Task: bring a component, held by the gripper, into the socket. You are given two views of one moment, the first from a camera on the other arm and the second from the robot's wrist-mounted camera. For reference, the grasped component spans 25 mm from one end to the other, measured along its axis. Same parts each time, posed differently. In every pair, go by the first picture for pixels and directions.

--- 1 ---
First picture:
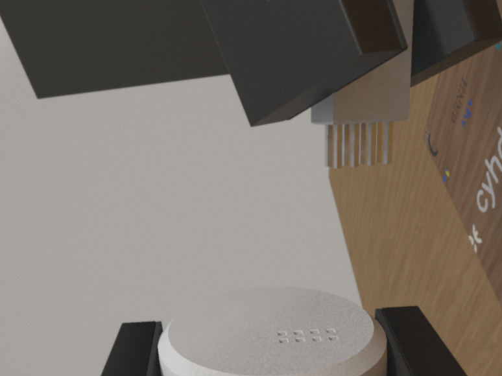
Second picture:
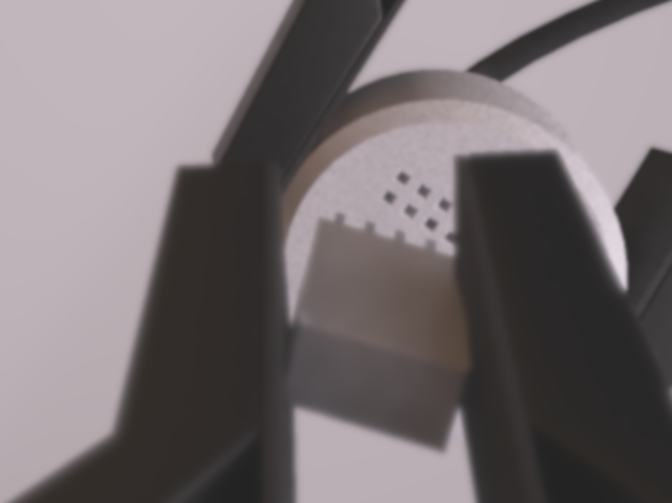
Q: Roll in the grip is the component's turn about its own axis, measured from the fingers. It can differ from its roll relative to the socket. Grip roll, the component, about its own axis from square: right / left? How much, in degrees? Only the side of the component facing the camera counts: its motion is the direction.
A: Left, 18°
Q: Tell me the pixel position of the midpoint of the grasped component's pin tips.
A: x=358, y=165
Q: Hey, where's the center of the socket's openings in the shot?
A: x=307, y=335
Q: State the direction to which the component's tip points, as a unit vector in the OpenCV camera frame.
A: [0.05, 0.97, 0.23]

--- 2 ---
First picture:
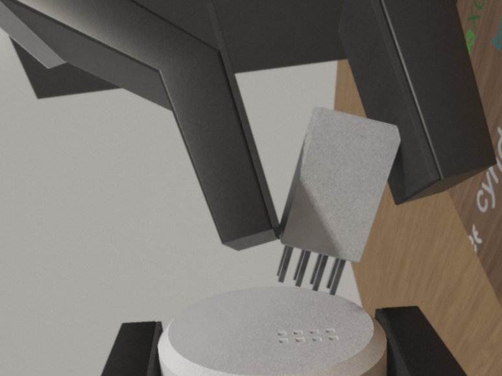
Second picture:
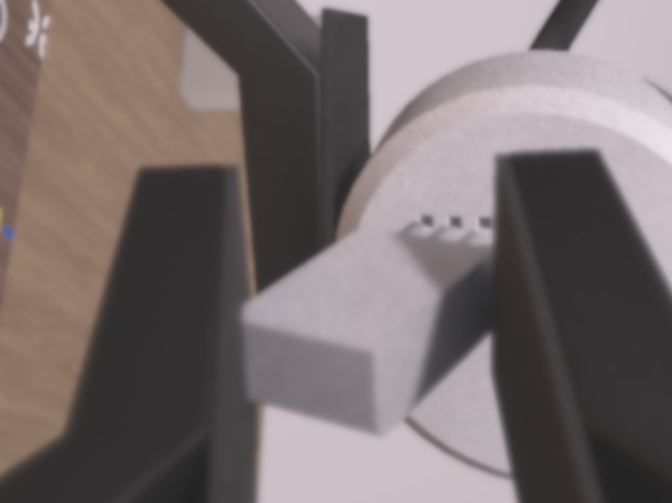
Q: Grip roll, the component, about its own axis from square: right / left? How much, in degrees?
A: 0°
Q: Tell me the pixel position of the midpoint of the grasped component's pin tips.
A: x=304, y=284
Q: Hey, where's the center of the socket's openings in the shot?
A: x=307, y=335
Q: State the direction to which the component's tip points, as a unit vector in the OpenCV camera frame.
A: [-0.23, 0.94, 0.26]

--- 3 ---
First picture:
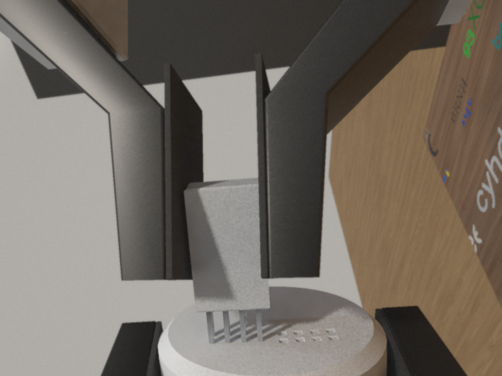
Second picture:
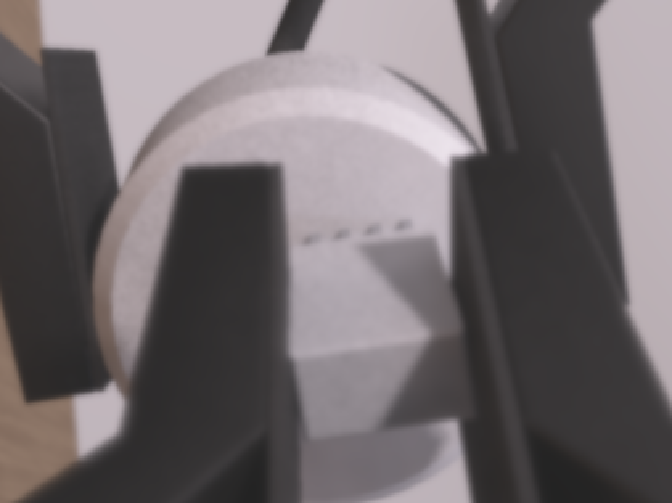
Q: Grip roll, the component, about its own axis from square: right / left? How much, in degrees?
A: Right, 7°
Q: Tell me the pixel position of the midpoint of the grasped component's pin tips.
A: x=235, y=337
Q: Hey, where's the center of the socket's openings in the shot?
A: x=307, y=335
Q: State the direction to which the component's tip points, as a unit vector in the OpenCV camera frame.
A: [0.09, 0.96, 0.25]
